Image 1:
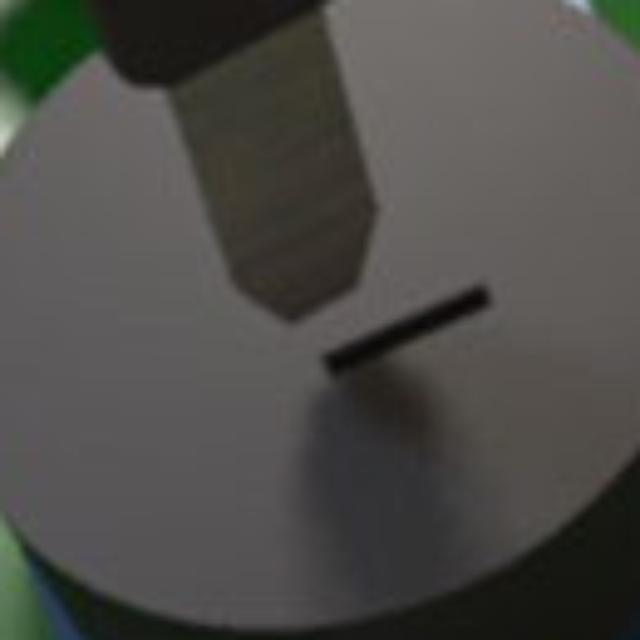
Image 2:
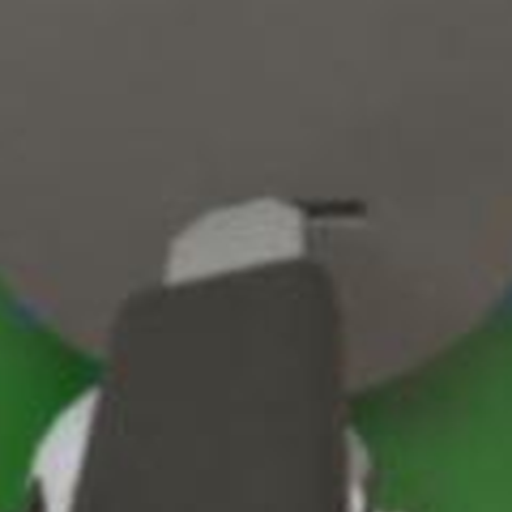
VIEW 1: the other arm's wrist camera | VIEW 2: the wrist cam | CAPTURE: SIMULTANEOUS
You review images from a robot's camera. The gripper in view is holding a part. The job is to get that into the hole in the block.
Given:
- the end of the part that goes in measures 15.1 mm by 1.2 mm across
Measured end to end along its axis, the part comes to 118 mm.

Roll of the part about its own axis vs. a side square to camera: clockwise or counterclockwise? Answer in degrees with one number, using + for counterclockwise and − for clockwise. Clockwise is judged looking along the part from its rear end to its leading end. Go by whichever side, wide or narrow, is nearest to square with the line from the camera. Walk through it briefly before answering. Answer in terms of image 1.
Across its leading end, its midline runs from [289, 325] to [356, 287]
Square to the camera, that would run from [286, 317] to [360, 294]
So it's rolled about 17° counterclockwise
Final answer: 17
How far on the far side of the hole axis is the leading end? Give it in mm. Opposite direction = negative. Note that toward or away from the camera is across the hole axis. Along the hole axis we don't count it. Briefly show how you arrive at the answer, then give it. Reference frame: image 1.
Image 1: leading end at [323, 306], hole at [406, 330]
Image 2: leading end at [241, 207], hole at [297, 213]
Let g be the gap along the axis, d the offset away from image 1's camera, and s the offset to the right in image 1
s ≈ -6.3 mm
In image 1 it looks 4.8 mm out along the axis: 0.57 g + 0.82 d + 0.02 s = 4.8
In image 2 it looks 0.4 mm out along the axis: 0.46 g - 0.88 d - 0.15 s = 0.4
Solving: g = 4.4 mm, d = 2.9 mm
Final answer: 2.9
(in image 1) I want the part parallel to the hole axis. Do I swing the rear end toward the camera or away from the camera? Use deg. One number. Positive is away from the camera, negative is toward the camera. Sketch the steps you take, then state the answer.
If it were straight, the part would be seen about 35° from end-on
It's seen about 44° from end-on
Its rear end leans 44 - 35 = 9° away from the camera, so its leading end points toward the camera
Final answer: -9
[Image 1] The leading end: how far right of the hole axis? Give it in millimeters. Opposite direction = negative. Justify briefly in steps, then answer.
Leading end at [323, 306], hole at [406, 330]
Gap along the axis ≈ 4.5 mm
Pushed straight in, it lands at [334, 332]
Its miss has a component of 68.1 px left
Scale that way ≈ 10.75 px/mm
Offset = 68.1 / 10.75 = 6.3 mm
Final answer: -6.3
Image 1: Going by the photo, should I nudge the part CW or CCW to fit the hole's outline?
Nudge it 11° CW.
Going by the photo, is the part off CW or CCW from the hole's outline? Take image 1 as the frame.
It's off 11° CCW.
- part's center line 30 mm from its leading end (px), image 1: [250, 70]
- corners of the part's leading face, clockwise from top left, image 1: [288, 323], [354, 285], [357, 289], [291, 327]
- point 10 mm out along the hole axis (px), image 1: [384, 271]
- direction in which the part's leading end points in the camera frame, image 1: [0.20, 0.58, 0.79]
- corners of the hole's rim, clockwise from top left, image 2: [230, 205], [363, 203], [364, 220], [232, 223]
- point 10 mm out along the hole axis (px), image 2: [291, 252]
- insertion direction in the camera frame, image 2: [-0.01, -0.62, 0.78]
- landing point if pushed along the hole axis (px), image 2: [244, 190]
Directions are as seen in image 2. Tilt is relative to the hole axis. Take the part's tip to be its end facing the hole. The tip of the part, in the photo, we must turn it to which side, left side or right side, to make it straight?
right
